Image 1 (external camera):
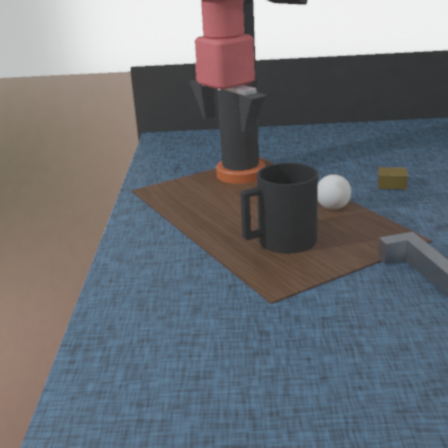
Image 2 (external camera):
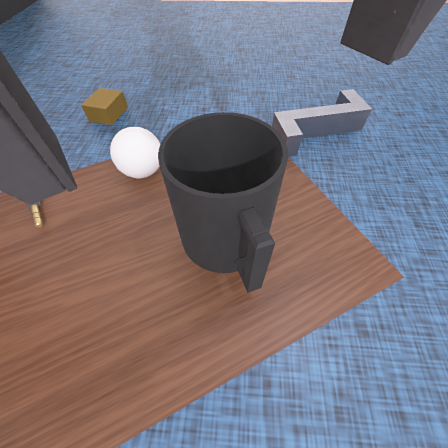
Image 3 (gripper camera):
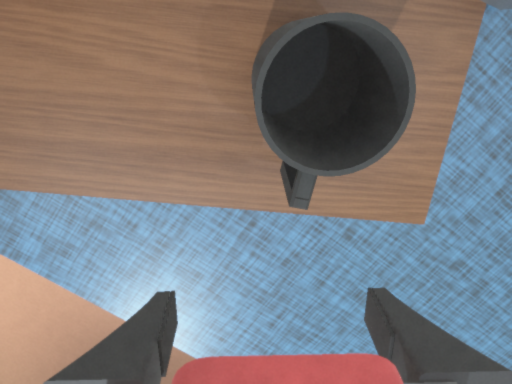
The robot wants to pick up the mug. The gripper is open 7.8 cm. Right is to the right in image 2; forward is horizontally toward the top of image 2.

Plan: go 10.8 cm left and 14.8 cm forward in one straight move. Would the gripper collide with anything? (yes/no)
no
